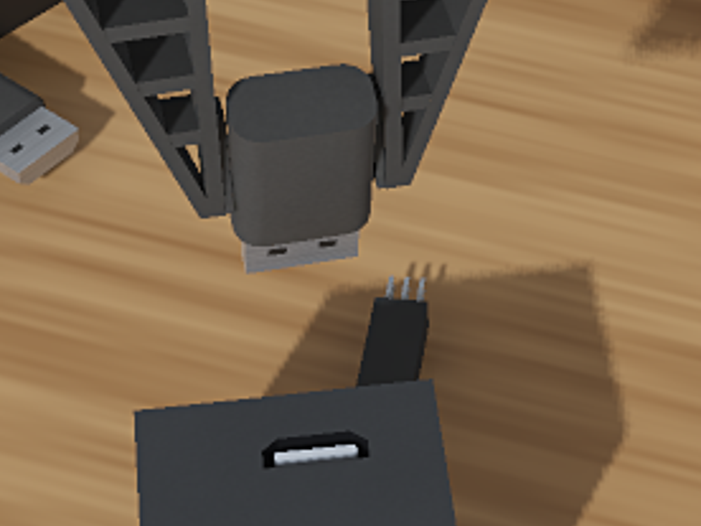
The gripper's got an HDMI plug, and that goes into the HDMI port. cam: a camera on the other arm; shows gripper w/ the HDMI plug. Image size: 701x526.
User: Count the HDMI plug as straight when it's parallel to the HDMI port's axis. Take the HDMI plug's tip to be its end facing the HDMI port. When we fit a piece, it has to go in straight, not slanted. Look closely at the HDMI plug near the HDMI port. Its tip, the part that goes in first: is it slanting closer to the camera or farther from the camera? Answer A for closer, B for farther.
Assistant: B

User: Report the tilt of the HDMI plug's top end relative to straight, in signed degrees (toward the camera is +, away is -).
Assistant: +12°

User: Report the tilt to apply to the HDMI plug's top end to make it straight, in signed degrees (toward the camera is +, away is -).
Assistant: -12°

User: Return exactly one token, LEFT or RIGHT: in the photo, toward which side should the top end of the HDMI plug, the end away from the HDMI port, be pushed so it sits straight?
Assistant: LEFT

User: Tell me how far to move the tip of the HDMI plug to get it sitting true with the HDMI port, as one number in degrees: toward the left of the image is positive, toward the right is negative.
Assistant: -3°

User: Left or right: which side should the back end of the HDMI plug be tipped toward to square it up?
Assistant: Left

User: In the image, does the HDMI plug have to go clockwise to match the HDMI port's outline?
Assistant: Yes.

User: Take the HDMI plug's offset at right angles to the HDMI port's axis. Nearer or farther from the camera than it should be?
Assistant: nearer

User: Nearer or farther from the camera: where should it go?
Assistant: farther
